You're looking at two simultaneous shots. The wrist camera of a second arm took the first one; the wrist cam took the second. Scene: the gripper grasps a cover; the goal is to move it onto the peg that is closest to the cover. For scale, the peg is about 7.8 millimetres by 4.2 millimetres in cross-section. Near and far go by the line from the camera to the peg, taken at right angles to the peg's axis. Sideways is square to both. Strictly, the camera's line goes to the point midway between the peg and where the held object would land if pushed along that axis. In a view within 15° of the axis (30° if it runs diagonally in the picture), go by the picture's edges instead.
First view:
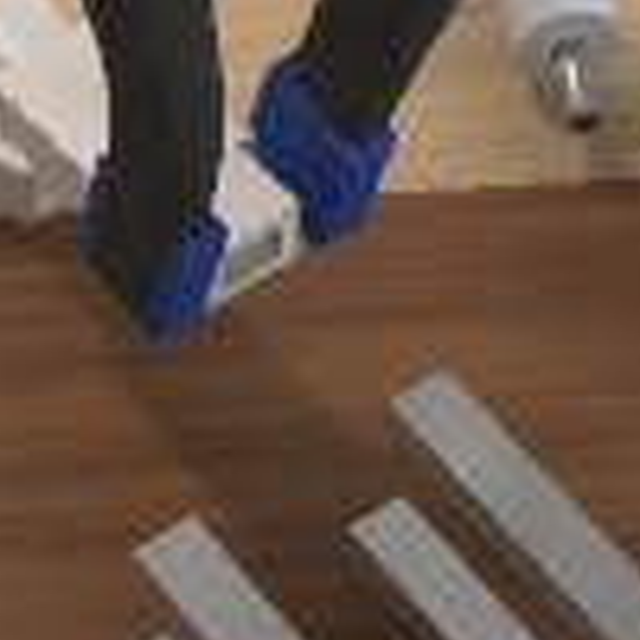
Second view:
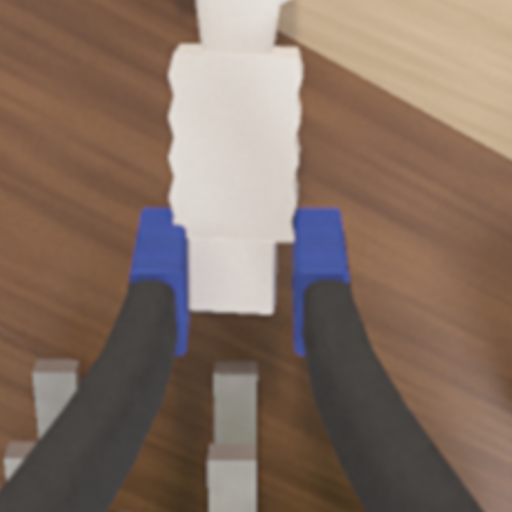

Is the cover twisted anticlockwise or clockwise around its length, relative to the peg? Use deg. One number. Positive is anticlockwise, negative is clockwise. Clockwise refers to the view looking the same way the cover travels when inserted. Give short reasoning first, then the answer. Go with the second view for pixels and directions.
Across its leading end, its midline runs from [191, 297] to [274, 302]
Matched to the peg, that would run from [191, 299] to [274, 300]
So it's rolled about 4° clockwise
So: -4
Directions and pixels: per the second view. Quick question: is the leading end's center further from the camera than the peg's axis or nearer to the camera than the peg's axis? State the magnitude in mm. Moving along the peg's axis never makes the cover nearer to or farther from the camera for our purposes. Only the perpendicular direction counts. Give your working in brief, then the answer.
The second view: leading end at [233, 299], peg at [232, 452]
The first view: leading end at [252, 257], peg at [412, 397]
Let g be the gap along the axis, d the offset away from the second view's camera, and s the offset to the right in the second view
s ≈ 0.1 mm
In the second view it looks 23.3 mm out along the axis: 0.77 g + 0.63 d = 23.3
In the first view it looks 23.6 mm out along the axis: 0.93 g - 0.3 d - 0.2 s = 23.6
Solving: g = 26.8 mm, d = 4.3 mm
So: Further, 4.3 mm
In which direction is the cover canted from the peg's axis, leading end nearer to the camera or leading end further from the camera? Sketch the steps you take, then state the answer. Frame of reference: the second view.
If it were straight, the cover would be seen about 59° from end-on
It's seen about 66° from end-on
Its tail end leans 66 - 59 = 7° further from the camera, so its leading end points nearer to the camera
So: Nearer
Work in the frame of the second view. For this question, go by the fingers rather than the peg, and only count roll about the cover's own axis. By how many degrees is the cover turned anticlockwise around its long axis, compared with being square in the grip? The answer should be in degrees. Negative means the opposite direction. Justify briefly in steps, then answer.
Across its leading end, its midline runs from [191, 297] to [274, 302]
Square in the fingers, that would run from [191, 299] to [274, 300]
So it's rolled about 3° clockwise
So: -3
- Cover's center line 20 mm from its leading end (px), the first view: [146, 156]
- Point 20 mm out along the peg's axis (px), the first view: [295, 273]
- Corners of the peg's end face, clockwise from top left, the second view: [209, 443], [256, 444], [256, 460], [208, 460]
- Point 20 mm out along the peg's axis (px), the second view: [232, 350]
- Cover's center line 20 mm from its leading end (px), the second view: [235, 178]
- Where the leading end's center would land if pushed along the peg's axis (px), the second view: [233, 436]
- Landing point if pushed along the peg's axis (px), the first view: [405, 420]
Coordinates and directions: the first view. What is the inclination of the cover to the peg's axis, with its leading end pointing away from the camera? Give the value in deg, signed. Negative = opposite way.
-6
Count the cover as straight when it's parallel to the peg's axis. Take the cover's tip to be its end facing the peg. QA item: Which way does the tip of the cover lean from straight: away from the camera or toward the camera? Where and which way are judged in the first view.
The tip leans 6° toward the camera.
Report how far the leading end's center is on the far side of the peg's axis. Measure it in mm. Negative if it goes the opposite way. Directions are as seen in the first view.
+3.5
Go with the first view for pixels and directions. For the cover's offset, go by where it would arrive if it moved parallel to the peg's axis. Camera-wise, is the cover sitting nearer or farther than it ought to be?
farther
